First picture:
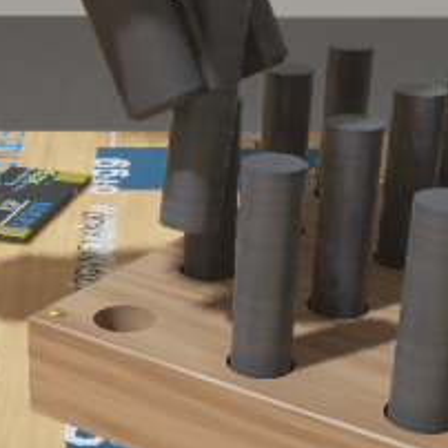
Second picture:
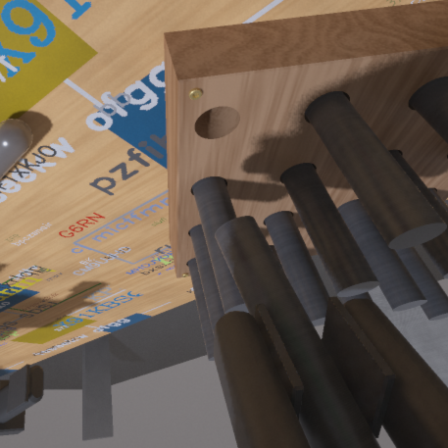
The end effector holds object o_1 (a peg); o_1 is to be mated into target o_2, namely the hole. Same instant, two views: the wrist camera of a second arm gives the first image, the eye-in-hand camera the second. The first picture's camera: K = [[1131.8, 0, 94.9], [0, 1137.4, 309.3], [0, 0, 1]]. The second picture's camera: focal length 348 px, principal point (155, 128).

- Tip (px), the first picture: (188, 225)
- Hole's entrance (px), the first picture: (124, 318)
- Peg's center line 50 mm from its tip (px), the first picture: (216, 10)
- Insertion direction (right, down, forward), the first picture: [0.00, 0.91, 0.42]
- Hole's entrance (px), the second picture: (217, 123)
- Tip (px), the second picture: (234, 227)
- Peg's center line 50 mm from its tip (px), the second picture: (326, 410)
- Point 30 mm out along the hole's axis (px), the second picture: (244, 195)
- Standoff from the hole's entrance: 30.5 mm
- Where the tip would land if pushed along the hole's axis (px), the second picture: (211, 157)
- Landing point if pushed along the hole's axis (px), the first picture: (184, 339)
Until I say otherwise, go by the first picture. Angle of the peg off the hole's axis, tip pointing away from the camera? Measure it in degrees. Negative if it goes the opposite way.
-7
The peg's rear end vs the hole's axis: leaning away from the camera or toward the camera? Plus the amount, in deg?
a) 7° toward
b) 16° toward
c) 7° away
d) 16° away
c
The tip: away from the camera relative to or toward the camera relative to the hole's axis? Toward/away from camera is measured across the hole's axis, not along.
Toward
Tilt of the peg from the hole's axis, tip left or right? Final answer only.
Left
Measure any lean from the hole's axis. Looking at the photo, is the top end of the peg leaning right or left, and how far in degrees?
Right, 6°
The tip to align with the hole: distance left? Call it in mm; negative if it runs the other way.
+15.5
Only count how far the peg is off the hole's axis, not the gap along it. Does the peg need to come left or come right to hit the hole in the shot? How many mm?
Left, 15.5 mm
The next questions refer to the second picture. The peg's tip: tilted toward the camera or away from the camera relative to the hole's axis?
Toward
